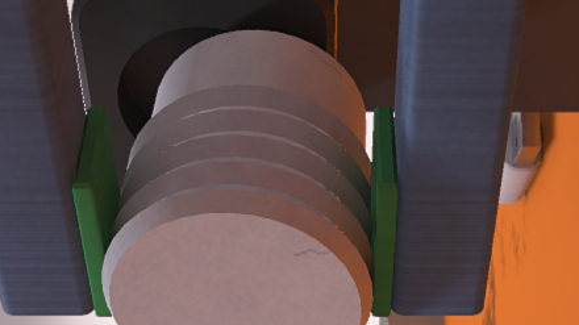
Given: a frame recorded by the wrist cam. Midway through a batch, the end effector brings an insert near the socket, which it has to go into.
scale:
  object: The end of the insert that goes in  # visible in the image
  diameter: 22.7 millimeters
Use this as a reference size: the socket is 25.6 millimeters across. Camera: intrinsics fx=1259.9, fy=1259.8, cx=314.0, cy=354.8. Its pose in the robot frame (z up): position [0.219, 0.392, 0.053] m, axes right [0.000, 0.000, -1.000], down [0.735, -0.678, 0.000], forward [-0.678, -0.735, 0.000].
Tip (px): x=265, y=89
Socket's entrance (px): x=204, y=102
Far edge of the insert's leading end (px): x=259, y=148
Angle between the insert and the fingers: 90°
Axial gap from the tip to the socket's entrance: 1 mm
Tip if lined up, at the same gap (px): x=204, y=105

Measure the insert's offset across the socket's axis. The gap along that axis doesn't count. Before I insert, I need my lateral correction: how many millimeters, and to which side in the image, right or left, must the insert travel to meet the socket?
9 mm, left

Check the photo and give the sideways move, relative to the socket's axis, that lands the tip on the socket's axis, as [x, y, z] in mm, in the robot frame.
[0.0, -2.7, 9.0]

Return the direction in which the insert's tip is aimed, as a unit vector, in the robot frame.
[-1.00, 0.00, -0.05]

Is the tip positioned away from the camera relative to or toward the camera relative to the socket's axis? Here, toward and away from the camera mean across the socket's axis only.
Toward

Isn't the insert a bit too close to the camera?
Yes

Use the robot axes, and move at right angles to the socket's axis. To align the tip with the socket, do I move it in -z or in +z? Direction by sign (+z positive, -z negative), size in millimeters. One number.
9

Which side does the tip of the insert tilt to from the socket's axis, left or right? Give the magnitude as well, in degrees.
3° right

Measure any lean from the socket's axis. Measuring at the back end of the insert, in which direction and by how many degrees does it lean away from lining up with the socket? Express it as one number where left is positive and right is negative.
+3°
